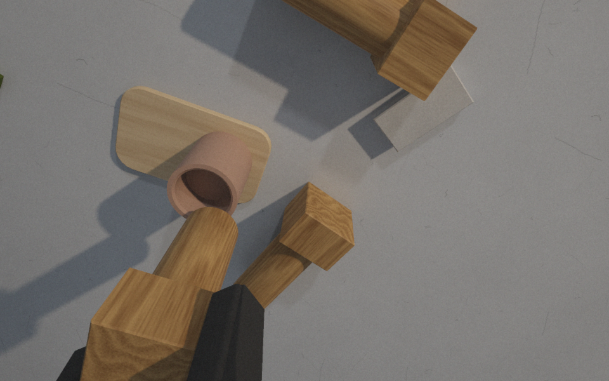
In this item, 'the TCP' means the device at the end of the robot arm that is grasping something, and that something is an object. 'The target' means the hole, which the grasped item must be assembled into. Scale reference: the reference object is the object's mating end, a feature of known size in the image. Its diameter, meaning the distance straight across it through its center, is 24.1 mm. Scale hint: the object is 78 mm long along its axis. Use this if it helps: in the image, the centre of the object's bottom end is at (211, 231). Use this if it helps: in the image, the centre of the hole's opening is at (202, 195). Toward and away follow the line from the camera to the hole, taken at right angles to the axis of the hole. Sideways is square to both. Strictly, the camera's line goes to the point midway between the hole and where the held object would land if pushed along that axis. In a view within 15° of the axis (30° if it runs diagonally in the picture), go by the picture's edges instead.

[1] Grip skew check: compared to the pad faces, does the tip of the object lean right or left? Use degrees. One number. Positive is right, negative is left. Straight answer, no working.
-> -3

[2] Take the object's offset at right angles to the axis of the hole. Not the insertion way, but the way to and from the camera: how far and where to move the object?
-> 13 mm closer to the camera

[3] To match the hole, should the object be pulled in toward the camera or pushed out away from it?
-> Pulled in

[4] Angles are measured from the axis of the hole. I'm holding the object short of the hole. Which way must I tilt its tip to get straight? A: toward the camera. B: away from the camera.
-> A
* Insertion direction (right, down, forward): [0.06, -0.50, 0.86]
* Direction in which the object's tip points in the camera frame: [0.01, -0.40, 0.92]
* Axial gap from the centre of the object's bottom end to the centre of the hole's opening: 4 mm
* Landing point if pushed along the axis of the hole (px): (213, 226)
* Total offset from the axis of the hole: 16 mm
